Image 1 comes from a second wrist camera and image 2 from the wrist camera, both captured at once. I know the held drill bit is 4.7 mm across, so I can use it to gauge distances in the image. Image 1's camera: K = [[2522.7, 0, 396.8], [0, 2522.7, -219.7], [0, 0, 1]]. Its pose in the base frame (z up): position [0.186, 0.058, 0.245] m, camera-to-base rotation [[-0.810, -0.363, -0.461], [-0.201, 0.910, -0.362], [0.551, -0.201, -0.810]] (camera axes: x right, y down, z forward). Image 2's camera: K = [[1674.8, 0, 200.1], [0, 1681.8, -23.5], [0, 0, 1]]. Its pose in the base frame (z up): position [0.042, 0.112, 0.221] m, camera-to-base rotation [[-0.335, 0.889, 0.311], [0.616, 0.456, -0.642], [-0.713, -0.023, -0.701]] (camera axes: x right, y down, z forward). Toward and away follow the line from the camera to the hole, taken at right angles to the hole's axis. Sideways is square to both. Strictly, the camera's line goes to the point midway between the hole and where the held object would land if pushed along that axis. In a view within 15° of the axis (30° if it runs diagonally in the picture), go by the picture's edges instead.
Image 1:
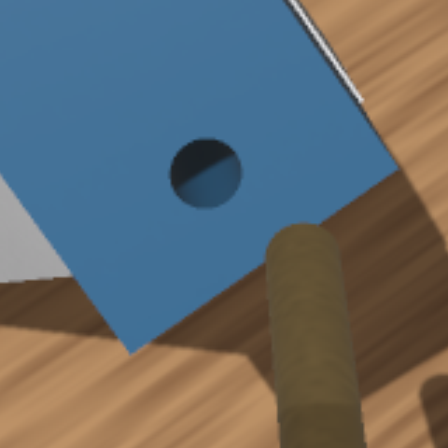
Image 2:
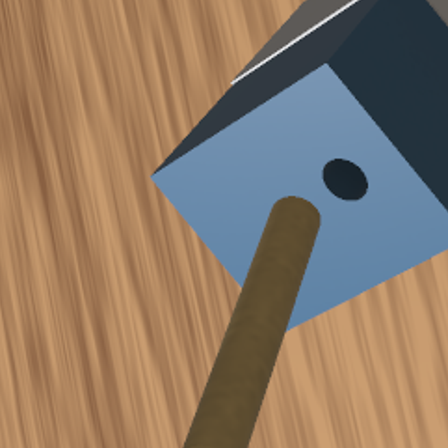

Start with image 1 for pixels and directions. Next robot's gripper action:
Tilt the held drill bit's back end 6.7° to the right and 9.8° nearer to the camera, pivoting on its leading end. Shift the held drill bit 4.3 mm to the left and 3.2 mm nearer to the camera. Then guide it straight in.
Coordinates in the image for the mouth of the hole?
(205, 173)
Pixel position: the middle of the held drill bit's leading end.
(302, 253)
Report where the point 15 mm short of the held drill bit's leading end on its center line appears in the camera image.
(315, 376)
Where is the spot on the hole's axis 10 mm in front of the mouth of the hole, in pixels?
(217, 213)
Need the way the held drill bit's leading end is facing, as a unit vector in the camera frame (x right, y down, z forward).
[-0.09, -0.30, 0.95]
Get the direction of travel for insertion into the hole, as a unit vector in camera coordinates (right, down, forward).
[-0.15, -0.10, 0.98]
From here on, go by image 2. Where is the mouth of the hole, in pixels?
(344, 180)
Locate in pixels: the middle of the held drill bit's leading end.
(296, 214)
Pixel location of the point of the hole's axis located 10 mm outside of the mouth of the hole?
(304, 235)
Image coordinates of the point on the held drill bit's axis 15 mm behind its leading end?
(259, 321)
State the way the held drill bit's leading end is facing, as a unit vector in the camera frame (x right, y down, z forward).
[0.26, -0.49, 0.83]
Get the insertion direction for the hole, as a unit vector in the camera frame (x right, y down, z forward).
[0.45, -0.43, 0.78]
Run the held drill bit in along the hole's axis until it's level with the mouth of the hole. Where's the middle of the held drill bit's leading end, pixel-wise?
(353, 138)
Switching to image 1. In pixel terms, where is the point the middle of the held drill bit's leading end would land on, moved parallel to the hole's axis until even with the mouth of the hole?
(279, 195)
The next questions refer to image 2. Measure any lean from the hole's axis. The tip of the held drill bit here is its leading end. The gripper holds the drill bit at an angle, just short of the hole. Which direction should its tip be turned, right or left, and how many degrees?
Right, 11.0 degrees
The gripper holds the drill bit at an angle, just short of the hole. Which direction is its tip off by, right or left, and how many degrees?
Left, 11.0 degrees
